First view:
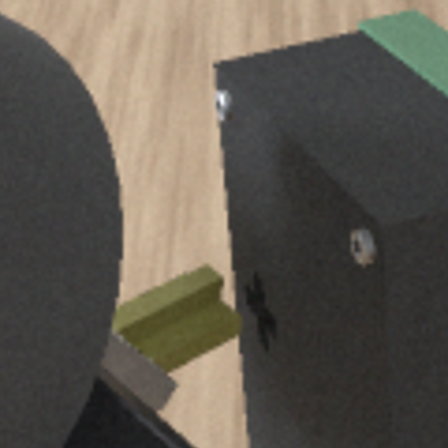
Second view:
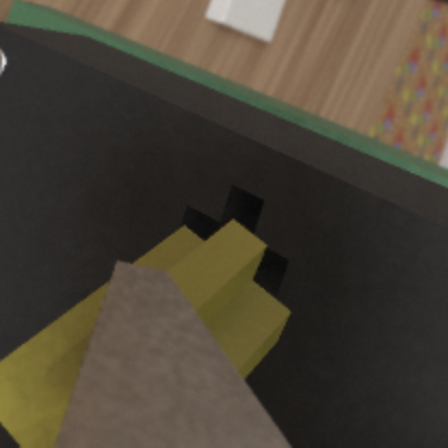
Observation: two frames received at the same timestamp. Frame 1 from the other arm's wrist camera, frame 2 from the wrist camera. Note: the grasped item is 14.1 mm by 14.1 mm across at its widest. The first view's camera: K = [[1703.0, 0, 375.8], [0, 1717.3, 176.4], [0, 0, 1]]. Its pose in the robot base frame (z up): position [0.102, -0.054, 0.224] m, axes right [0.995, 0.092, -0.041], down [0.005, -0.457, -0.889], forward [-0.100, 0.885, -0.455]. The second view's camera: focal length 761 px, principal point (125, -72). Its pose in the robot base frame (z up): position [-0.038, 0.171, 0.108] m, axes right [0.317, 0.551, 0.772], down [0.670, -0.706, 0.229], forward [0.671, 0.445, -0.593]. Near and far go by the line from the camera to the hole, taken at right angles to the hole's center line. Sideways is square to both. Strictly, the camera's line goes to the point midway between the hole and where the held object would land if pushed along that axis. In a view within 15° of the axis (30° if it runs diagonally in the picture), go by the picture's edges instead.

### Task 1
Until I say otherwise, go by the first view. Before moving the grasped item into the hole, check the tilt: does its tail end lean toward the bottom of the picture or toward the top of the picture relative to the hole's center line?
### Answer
Down
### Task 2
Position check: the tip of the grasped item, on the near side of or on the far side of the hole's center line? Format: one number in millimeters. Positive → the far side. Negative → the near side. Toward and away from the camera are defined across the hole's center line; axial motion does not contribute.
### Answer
-3
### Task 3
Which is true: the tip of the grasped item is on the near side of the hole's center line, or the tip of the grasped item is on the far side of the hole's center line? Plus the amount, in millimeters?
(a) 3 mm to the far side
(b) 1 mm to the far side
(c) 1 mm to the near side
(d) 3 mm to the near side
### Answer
d
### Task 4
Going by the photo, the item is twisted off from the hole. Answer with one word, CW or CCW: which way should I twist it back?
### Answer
CCW
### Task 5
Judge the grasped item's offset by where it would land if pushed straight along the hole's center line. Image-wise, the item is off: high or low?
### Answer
High
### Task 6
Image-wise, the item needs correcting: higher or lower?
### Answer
Lower
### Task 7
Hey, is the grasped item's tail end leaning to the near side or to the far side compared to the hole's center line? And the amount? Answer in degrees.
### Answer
Near side, 17°
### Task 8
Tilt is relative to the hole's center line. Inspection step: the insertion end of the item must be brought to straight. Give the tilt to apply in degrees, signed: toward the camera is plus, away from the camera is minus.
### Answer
17°
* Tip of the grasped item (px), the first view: (212, 303)
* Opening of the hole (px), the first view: (261, 312)
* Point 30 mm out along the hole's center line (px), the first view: (92, 359)
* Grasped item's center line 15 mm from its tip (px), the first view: (142, 339)
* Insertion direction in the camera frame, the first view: [0.90, -0.23, 0.37]
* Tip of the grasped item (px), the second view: (228, 281)
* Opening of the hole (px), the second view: (229, 249)
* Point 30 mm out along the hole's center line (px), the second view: (80, 292)
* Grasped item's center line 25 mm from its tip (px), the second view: (73, 423)
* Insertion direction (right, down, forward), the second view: [0.56, 0.21, 0.80]
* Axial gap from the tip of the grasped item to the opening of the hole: 9 mm
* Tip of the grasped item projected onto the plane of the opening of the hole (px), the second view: (261, 269)
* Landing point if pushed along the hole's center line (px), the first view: (259, 290)
